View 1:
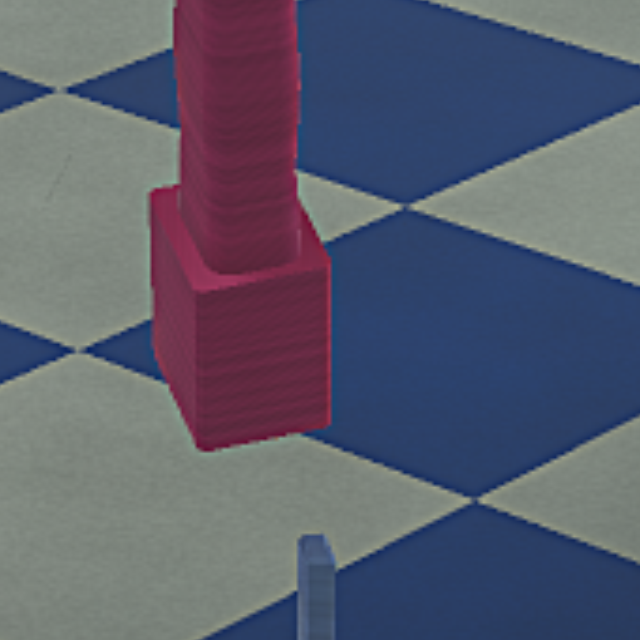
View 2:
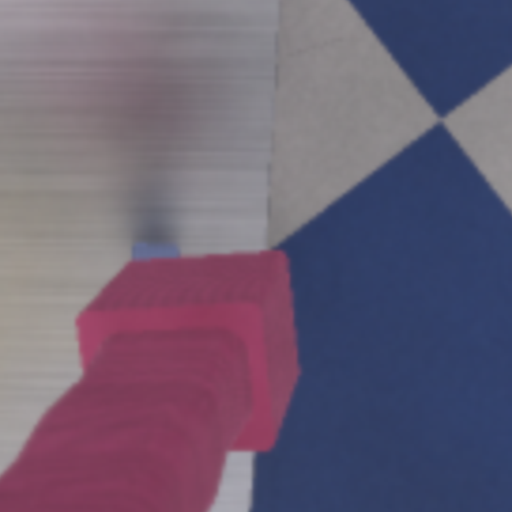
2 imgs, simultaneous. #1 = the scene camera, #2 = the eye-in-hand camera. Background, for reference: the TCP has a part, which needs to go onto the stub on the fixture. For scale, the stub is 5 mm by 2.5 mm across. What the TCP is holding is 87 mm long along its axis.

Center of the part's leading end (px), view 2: x=211, y=319
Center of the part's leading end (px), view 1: x=241, y=389

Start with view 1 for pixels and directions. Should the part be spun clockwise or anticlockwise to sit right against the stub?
clockwise

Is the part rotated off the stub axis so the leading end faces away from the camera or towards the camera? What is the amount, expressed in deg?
15° away
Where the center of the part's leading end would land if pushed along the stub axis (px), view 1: x=240, y=534
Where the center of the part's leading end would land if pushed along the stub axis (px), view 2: x=198, y=271
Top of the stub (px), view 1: x=317, y=544
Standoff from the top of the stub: 12.9 mm
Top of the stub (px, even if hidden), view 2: x=168, y=330

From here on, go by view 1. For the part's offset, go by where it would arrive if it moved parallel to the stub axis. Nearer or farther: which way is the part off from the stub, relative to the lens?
Farther

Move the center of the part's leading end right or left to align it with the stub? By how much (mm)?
6.2 mm right
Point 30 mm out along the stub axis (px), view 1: x=321, y=202

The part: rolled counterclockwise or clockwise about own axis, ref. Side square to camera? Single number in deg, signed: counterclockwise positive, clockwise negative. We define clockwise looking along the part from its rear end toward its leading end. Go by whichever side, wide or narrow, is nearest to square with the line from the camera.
16
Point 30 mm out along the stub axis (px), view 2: x=192, y=472
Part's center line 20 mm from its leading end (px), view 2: x=164, y=396

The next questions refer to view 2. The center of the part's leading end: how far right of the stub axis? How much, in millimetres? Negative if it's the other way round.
3.9

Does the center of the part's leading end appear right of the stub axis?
Yes
